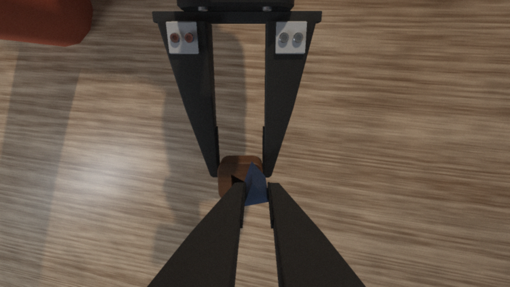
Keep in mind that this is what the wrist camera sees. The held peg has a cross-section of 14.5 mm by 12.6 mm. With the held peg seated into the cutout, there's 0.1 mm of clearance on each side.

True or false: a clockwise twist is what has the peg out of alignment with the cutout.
True
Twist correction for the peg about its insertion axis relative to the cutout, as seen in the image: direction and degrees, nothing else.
counterclockwise 19.4°
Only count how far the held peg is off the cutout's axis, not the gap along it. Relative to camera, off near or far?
Near
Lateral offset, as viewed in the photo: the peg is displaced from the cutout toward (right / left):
Right
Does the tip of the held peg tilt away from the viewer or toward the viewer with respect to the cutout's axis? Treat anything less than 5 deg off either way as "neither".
neither
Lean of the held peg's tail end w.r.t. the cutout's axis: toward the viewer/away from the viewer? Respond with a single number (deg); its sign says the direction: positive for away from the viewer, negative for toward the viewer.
-1.4
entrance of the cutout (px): (237, 184)
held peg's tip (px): (253, 172)
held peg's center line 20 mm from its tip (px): (254, 184)
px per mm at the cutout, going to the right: 1.4
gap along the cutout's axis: 0.03 cm
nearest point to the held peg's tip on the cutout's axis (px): (237, 184)
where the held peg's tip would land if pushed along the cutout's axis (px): (253, 172)
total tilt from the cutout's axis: 2.2 deg
